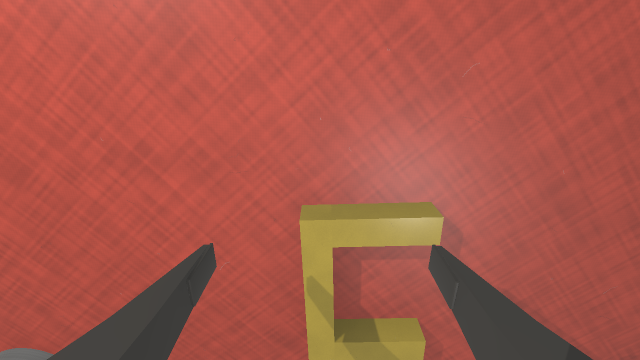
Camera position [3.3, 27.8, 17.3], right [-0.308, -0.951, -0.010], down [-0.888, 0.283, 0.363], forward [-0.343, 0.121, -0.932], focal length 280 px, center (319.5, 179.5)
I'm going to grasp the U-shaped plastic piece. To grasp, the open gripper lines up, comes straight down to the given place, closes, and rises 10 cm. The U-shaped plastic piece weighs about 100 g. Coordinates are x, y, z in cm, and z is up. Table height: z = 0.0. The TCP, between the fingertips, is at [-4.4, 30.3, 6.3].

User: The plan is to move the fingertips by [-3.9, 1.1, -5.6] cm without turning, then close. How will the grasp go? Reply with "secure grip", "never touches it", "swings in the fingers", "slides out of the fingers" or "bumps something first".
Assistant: secure grip

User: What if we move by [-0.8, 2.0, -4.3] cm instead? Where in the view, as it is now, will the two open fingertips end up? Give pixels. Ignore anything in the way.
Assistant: [217, 231] and [377, 232]

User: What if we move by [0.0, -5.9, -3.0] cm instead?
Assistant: [333, 194] and [519, 195]

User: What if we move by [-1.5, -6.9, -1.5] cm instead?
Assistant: [361, 226] and [560, 227]

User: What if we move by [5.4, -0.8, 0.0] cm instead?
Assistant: [175, 142] and [427, 143]

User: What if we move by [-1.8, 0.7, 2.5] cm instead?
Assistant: [197, 330] and [442, 333]

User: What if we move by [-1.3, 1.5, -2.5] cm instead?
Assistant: [217, 252] and [392, 254]

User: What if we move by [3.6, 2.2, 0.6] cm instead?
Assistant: [125, 208] and [366, 210]
